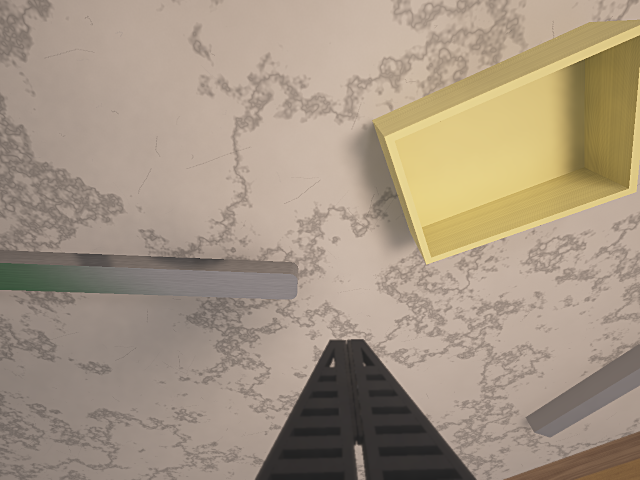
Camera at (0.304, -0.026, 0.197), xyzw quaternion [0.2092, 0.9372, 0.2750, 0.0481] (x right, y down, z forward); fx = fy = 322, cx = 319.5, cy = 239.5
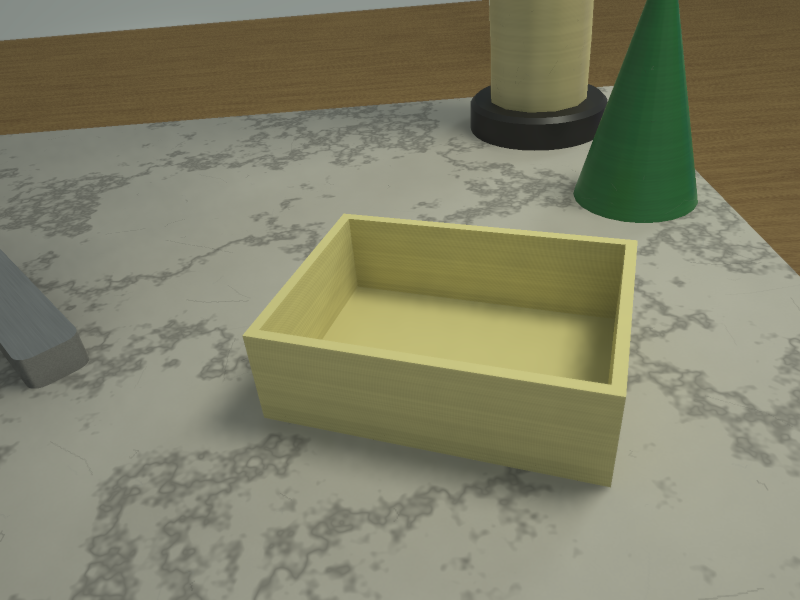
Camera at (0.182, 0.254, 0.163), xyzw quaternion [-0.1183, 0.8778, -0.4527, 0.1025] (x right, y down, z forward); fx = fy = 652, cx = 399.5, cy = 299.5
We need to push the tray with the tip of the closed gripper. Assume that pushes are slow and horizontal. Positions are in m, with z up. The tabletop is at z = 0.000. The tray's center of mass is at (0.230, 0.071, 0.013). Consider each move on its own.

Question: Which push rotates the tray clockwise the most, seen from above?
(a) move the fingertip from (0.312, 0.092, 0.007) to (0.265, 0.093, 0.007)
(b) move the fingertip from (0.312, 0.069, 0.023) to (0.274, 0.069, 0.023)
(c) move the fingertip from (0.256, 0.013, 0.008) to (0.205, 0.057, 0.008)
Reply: (c)
